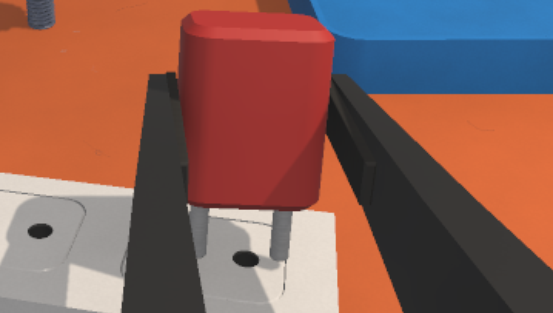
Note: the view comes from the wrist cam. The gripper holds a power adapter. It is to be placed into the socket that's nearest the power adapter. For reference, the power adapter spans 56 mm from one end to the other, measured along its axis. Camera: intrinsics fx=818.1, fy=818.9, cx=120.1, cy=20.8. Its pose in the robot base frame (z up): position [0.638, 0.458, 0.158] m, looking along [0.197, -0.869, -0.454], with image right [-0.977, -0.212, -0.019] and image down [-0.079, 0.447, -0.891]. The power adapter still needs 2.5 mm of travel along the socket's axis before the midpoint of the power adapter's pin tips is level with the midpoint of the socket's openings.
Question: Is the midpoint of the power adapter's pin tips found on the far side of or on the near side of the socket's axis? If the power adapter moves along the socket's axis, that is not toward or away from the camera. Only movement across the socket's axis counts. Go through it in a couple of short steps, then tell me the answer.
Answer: Tip at (237, 256), socket at (205, 253)
Gap along the axis ≈ 2.5 mm
Pushed straight in, it lands at (237, 265)
Its miss has a component of 9.0 px to the near side
Scale that way ≈ 2.72 px/mm
Offset = 9.0 / 2.72 = 3.3 mm
So: near side
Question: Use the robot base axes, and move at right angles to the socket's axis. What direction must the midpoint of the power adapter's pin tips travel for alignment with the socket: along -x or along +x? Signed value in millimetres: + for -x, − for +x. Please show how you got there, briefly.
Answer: Move right ≈ -7.5 mm, along [-1.00, -0.06, -0.01]
Move to the far side ≈ 3.3 mm, along [0.07, -0.99, -0.09]
x: -7.5 × -1.0 + 3.3 × 0.07 = 7.7 mm
So: -7.7
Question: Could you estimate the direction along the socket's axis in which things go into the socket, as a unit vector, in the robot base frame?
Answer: [0.00, 0.09, -1.00]
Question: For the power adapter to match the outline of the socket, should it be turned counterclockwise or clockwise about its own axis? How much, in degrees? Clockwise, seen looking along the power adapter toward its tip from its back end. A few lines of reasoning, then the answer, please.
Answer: Across its tip, its midline runs from (187, 254) to (287, 258)
Matched to the socket, that would run from (187, 249) to (288, 263)
So it's rolled about 12° counterclockwise
So: clockwise, 12°
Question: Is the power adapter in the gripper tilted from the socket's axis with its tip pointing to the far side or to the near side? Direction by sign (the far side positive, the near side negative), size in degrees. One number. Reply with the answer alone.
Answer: -10
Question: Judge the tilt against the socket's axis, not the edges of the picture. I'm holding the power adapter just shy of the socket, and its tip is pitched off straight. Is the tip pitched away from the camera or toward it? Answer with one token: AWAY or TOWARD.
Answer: TOWARD
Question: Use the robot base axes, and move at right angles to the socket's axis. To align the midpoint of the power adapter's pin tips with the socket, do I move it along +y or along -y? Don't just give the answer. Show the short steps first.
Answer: Move right ≈ -7.5 mm, along [-1.00, -0.06, -0.01]
Move to the far side ≈ 3.3 mm, along [0.07, -0.99, -0.09]
y: -7.5 × -0.06 + 3.3 × -0.99 = -2.8 mm
So: -y
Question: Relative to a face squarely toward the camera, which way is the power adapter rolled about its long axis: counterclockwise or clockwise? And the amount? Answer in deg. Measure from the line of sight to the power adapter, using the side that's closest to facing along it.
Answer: counterclockwise, 10°
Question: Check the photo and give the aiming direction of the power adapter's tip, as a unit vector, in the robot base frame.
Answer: [0.01, 0.27, -0.96]
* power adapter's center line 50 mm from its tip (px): (254, 45)
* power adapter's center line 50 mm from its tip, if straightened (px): (250, 58)
